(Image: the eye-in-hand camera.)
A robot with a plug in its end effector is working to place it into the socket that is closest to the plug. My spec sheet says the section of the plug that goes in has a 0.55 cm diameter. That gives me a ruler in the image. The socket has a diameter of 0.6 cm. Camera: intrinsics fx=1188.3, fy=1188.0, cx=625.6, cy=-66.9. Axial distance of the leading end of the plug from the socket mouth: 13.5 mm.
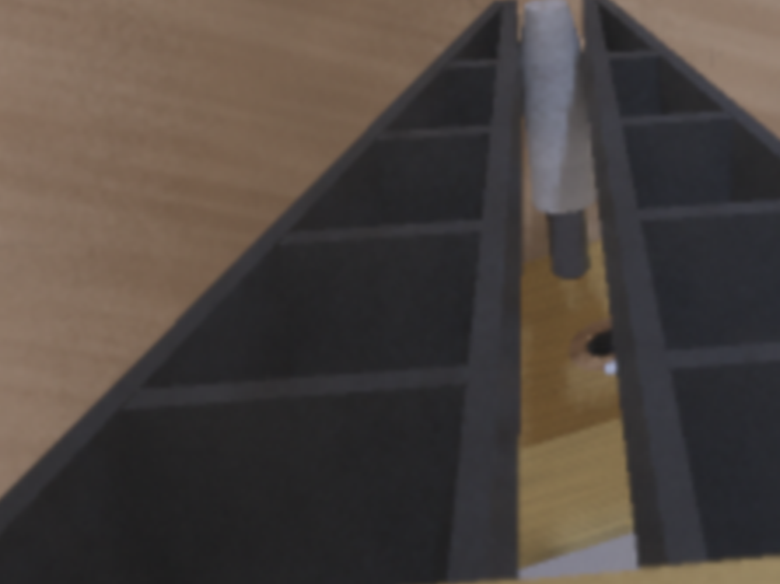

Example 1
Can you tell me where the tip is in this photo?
[571, 273]

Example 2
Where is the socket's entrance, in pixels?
[606, 343]

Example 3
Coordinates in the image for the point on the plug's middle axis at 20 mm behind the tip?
[558, 136]

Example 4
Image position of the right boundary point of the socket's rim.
[626, 336]

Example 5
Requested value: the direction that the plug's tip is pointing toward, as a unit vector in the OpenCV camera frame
[0.08, 0.98, 0.20]

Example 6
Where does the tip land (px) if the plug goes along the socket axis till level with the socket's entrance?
[595, 353]

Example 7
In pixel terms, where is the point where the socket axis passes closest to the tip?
[583, 264]

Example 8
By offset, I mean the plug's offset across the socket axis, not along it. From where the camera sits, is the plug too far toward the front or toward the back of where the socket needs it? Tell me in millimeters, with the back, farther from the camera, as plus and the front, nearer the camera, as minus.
-1.3 mm

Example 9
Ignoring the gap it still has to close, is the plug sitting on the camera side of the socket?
Yes

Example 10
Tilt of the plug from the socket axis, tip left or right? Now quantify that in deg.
9.9 deg left

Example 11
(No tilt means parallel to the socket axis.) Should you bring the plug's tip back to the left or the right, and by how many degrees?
The right, 9.9°

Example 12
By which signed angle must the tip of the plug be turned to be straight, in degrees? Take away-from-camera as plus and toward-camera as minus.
+5.5°

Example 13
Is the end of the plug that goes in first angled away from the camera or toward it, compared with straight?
toward
